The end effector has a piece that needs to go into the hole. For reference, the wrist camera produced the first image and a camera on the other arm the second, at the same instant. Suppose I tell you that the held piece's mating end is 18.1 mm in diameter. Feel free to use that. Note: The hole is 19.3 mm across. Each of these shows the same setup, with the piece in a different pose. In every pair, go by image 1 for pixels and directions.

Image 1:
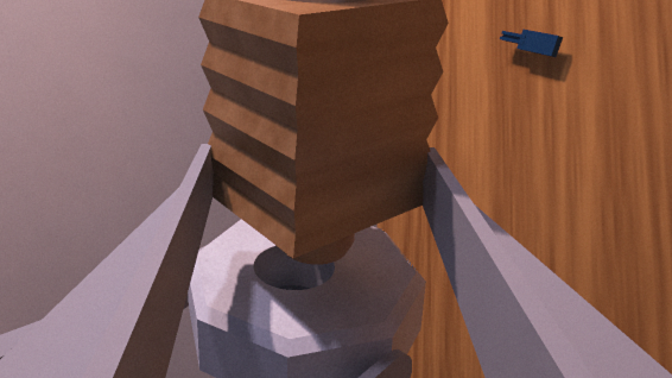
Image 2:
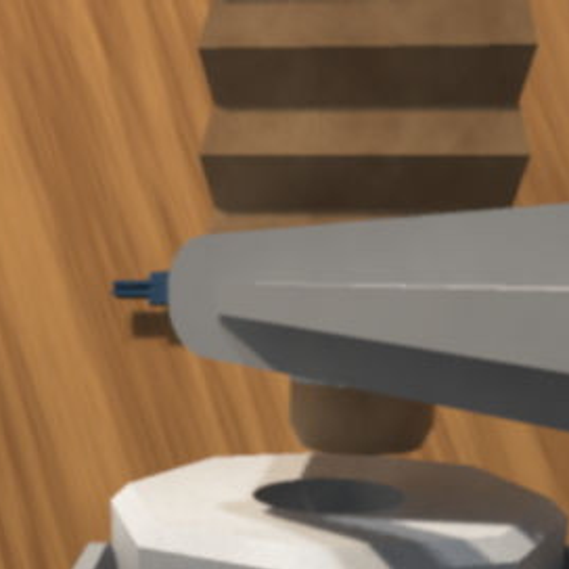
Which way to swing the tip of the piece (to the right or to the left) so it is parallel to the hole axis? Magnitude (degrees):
0 deg
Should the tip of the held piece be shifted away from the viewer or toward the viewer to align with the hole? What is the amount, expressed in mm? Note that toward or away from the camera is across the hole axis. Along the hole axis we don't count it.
away, 1 mm
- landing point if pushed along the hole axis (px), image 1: (314, 267)

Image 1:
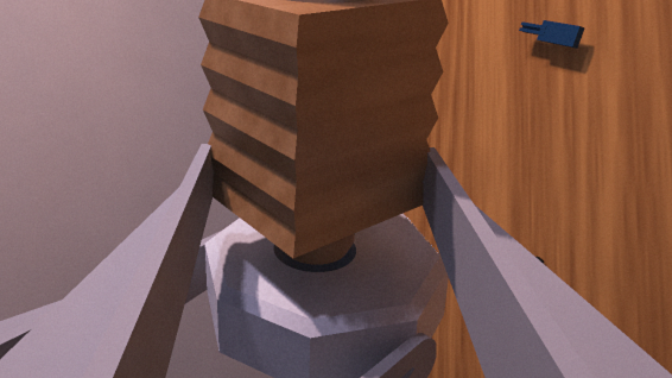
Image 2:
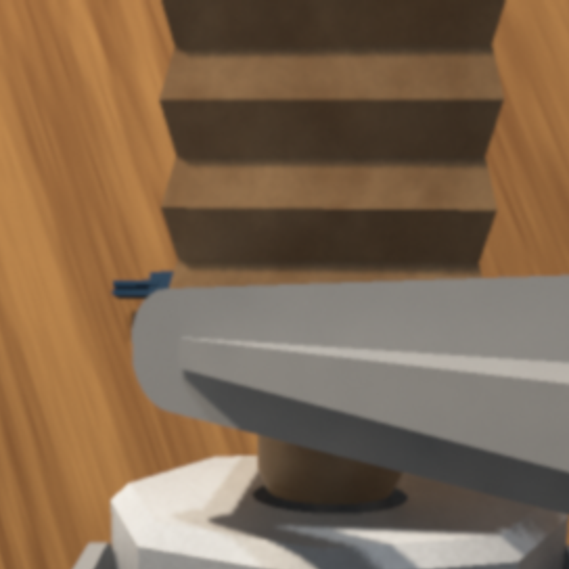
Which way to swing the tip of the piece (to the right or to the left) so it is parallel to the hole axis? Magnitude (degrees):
0 deg
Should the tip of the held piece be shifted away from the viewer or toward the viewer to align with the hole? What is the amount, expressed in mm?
0 mm
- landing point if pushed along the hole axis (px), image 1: (314, 248)

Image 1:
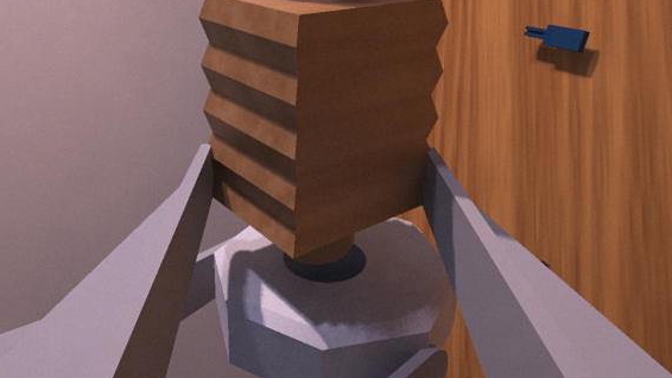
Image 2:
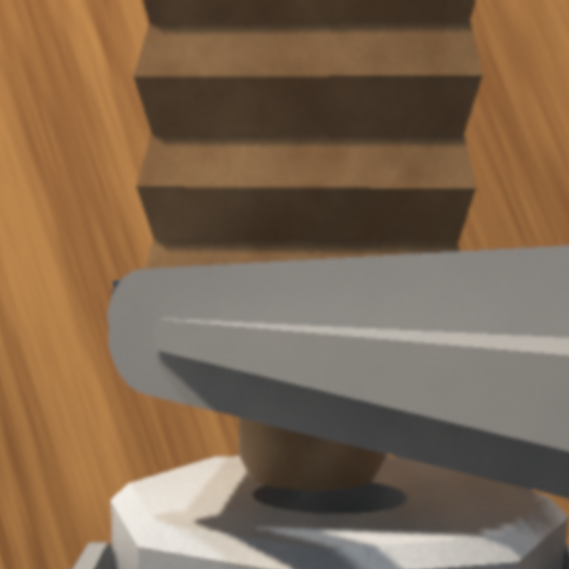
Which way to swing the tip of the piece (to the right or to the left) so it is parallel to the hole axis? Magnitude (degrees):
0 deg
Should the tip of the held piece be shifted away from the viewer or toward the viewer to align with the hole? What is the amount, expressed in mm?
toward, 1 mm
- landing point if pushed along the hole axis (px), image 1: (314, 255)
